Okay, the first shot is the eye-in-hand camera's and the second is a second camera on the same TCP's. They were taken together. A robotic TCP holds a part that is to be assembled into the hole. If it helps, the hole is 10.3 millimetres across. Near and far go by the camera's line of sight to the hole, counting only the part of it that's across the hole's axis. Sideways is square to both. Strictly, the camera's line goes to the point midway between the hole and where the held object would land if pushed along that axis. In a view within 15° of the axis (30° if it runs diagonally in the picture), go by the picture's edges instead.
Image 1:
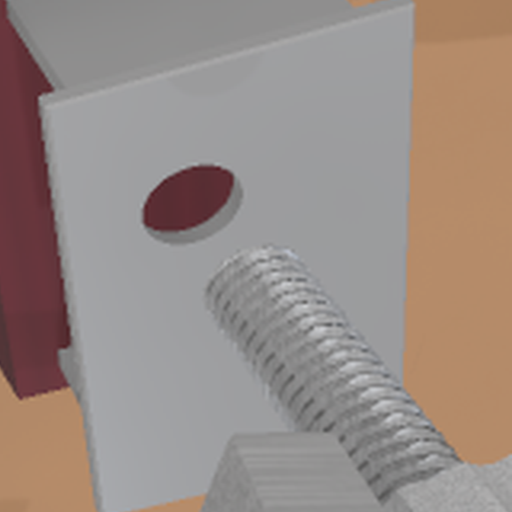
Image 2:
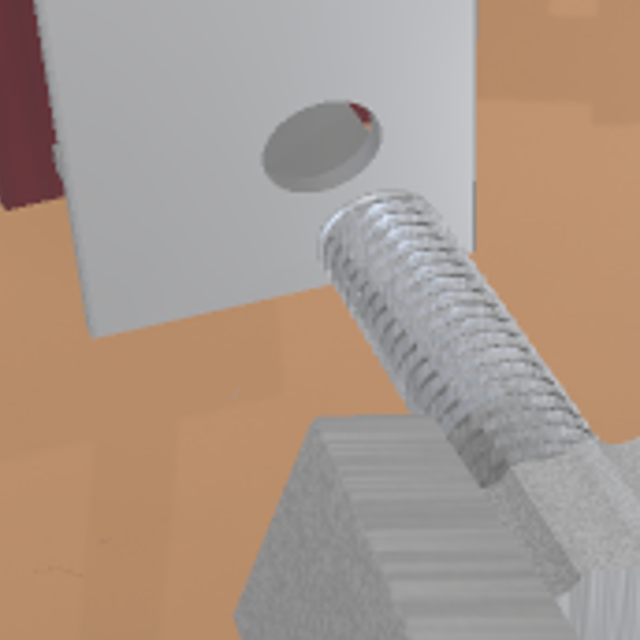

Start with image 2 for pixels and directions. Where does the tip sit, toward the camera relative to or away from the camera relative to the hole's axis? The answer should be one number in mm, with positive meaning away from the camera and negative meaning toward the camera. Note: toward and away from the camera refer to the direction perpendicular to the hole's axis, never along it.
-1

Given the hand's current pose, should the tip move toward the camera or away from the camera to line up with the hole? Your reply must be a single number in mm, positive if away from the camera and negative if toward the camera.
1

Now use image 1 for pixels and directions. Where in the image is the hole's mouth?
(192, 205)

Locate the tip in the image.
(251, 282)

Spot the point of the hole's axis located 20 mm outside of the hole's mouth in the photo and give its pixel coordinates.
(281, 332)

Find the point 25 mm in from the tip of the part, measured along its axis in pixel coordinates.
(390, 470)

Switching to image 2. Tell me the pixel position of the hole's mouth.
(321, 148)

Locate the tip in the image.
(374, 232)

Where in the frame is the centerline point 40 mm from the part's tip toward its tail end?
(627, 619)

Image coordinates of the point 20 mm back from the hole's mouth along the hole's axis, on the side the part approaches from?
(423, 294)

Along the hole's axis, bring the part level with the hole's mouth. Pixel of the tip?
(314, 146)

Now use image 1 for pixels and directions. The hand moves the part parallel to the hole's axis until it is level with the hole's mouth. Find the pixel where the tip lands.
(197, 207)
